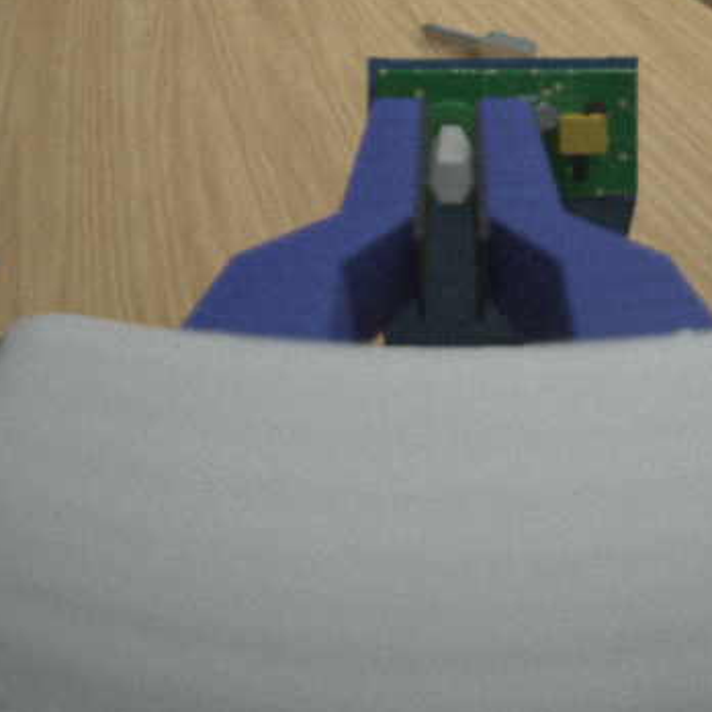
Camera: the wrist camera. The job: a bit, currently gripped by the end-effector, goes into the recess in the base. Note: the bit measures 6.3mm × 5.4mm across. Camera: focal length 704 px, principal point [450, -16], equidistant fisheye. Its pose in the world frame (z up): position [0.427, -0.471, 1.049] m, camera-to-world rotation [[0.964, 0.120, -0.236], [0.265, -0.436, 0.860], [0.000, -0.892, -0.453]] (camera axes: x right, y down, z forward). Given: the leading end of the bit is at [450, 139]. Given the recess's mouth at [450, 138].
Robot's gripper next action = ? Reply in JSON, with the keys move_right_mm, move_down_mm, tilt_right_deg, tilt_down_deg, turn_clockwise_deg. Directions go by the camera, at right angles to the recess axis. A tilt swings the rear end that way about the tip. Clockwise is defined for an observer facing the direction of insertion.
{"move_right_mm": 0.0, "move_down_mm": 0.0, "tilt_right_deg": 0, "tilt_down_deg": 0, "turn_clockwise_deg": 0}
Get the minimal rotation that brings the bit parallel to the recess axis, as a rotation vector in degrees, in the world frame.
[0, 0, 0]
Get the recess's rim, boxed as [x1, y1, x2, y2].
[434, 122, 467, 153]
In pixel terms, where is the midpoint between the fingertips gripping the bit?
[450, 143]
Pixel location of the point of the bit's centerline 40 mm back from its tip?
[450, 169]
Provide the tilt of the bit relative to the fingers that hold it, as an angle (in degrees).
33.3°
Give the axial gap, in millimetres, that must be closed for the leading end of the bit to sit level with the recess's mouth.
Unclear when looking along the axis: probably 0 to 15 mm. A side view would settle it.
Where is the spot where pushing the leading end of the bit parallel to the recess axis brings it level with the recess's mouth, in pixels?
[450, 138]
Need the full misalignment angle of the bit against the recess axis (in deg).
0.0°
